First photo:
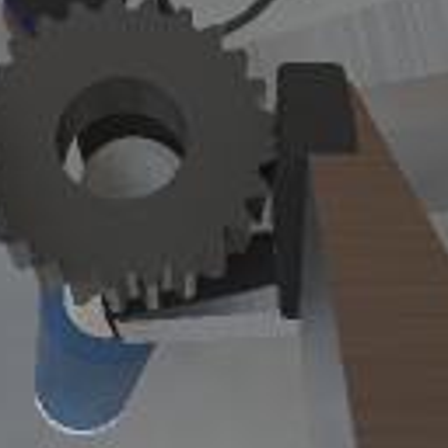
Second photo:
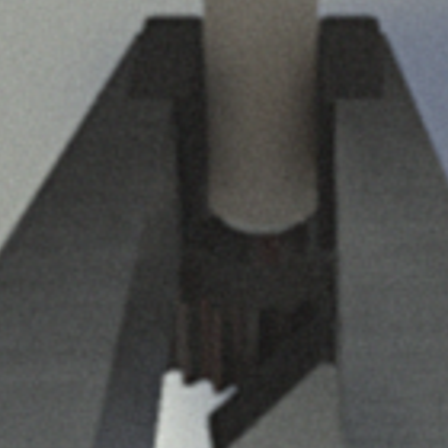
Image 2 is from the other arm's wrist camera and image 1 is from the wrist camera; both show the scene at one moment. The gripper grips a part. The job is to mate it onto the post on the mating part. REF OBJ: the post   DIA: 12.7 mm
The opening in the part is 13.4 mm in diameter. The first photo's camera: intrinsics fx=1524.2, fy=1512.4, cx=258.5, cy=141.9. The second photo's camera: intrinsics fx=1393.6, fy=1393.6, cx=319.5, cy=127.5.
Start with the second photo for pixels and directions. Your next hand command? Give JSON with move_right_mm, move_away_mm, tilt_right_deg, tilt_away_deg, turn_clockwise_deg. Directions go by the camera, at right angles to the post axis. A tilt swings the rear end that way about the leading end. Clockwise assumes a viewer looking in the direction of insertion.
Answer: {"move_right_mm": 1.1, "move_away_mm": -1.3, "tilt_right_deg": 1, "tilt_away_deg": -6, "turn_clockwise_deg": 0}

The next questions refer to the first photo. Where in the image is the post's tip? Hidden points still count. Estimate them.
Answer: (136, 185)

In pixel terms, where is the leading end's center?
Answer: (126, 169)

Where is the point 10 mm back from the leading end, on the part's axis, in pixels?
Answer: (122, 141)

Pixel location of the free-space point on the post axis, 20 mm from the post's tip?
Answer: (151, 132)

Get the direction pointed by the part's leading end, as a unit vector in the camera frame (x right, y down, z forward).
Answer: [-0.05, 0.30, 0.95]

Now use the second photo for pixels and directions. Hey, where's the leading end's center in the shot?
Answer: (254, 234)

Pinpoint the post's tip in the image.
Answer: (263, 215)

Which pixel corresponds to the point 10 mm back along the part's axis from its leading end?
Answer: (254, 304)

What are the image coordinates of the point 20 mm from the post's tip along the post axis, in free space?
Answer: (266, 362)

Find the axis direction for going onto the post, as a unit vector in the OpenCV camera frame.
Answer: [0.00, -0.92, -0.38]

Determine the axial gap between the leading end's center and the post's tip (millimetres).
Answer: 3.1 mm

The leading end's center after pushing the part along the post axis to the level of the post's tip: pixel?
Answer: (254, 211)

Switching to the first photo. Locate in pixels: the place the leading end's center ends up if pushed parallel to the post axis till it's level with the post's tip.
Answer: (124, 177)
